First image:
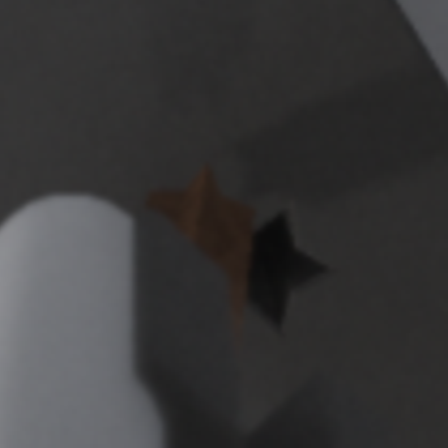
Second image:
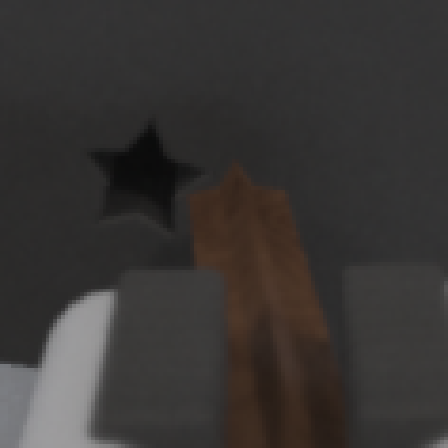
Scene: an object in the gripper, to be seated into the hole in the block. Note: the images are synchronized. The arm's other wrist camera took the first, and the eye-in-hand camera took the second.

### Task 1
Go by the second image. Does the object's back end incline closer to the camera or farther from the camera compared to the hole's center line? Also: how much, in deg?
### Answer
6 deg closer
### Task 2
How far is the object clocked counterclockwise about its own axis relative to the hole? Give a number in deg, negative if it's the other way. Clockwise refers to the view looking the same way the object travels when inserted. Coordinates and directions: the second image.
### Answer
+12
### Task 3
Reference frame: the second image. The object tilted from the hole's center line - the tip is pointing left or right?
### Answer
left
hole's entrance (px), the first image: [264, 269]
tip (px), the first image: [199, 214]
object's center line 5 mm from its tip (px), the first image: [196, 233]
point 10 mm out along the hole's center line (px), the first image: [275, 306]
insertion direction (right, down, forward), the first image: [-0.10, -0.41, 0.91]
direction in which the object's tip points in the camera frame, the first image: [0.02, -0.43, 0.90]
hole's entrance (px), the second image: [142, 182]
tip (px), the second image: [236, 207]
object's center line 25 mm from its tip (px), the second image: [252, 284]
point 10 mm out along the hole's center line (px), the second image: [136, 218]
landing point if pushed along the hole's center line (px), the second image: [237, 186]
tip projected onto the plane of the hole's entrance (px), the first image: [195, 195]
